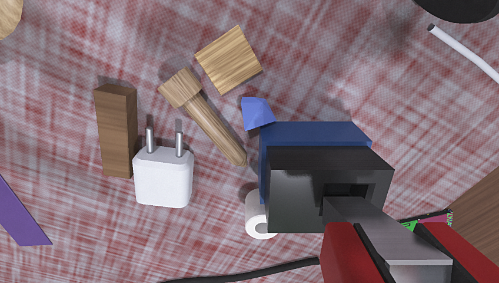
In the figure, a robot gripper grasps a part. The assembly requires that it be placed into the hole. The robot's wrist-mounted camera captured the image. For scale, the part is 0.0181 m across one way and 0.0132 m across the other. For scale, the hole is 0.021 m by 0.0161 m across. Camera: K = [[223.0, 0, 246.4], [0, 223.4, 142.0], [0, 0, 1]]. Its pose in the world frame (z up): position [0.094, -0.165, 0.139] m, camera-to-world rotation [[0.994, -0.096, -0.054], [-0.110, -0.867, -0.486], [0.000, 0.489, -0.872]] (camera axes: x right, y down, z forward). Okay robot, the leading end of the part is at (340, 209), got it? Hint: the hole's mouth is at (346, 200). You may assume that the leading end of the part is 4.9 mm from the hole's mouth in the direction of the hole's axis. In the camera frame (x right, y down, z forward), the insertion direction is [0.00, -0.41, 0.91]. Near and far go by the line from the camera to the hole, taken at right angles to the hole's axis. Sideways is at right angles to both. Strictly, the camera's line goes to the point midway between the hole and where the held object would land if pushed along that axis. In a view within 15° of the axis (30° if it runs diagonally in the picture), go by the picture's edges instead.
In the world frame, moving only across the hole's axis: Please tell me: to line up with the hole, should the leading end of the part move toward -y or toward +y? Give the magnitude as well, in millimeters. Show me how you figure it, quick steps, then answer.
Move to the right ≈ 4.3 mm, along [0.89, 0.45, -0.05]
Move away from the viewer ≈ 1.2 mm, along [0.45, -0.89, 0.07]
y: 4.3 × 0.45 + 1.2 × -0.89 = 0.9 mm
Answer: +y, 0.9 mm
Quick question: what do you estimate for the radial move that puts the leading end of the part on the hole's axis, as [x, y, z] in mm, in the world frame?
[4.4, 0.9, -0.1]
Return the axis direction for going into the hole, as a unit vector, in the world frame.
[-0.01, -0.09, -1.00]
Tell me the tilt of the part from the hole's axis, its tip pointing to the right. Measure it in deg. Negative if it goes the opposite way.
-10
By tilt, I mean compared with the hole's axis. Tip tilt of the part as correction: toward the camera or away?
As correction, the tip should be tilted 15° toward the camera.
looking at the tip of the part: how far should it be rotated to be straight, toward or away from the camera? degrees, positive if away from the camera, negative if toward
-15°
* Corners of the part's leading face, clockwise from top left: (324, 197), (358, 197), (357, 220), (323, 220)
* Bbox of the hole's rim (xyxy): [322, 186, 370, 212]
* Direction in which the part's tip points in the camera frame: [-0.01, -0.11, 0.99]
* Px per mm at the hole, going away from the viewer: 1.6
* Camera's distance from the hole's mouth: 12.5 cm
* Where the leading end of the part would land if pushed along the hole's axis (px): (337, 202)
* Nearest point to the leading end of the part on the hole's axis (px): (350, 206)
